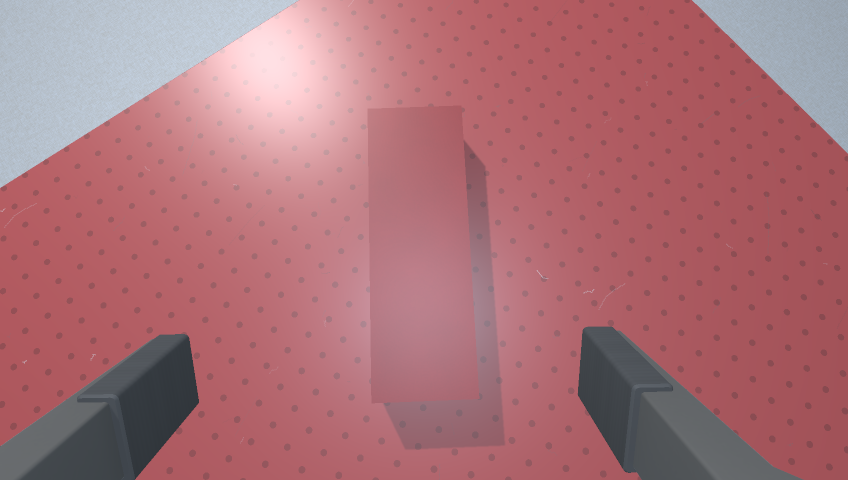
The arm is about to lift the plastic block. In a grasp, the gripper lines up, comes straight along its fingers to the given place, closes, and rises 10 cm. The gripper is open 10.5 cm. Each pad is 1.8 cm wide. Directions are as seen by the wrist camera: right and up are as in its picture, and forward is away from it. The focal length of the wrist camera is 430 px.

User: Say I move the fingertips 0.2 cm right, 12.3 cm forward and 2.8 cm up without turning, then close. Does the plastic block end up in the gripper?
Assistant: Yes.

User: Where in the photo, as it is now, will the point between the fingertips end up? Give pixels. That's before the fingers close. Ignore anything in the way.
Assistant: (409, 252)
